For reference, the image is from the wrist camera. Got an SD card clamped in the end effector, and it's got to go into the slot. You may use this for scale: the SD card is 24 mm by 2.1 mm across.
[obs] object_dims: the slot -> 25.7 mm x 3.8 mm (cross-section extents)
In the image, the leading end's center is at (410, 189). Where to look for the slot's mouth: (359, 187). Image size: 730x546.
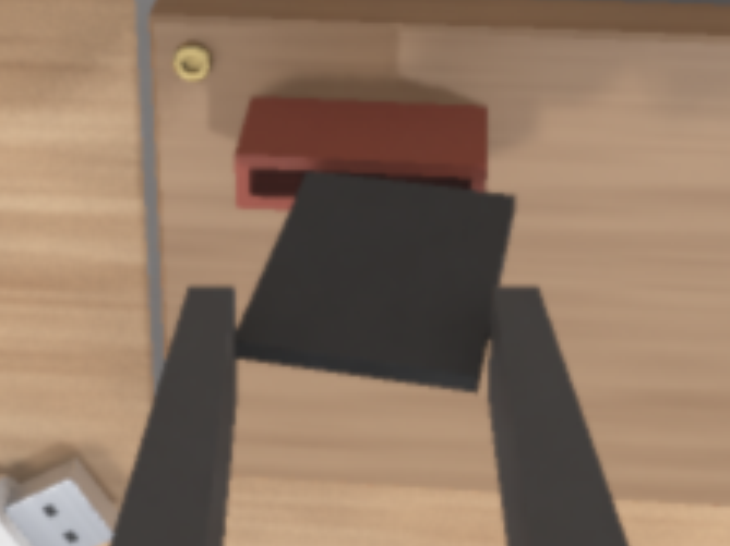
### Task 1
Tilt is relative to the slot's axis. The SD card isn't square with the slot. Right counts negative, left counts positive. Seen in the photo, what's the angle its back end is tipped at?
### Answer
7°

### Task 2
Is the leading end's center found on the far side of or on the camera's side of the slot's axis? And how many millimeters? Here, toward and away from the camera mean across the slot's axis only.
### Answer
Camera's side, 1.5 mm

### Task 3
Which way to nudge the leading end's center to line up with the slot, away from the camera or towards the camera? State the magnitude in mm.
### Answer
Away, 1.5 mm

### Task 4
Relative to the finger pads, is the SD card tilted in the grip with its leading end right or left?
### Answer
Right

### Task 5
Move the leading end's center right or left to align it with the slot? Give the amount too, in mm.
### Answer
Left, 5.8 mm

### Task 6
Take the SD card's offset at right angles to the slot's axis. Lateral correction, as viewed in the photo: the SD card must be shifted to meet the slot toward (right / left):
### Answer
Left
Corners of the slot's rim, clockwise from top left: (249, 167), (472, 177), (471, 206), (249, 196)
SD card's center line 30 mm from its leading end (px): (356, 354)
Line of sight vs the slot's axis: 32°
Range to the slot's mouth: 19.0 cm
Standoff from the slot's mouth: 1.6 mm
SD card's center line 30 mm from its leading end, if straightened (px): (395, 359)
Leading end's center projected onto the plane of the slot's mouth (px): (411, 182)
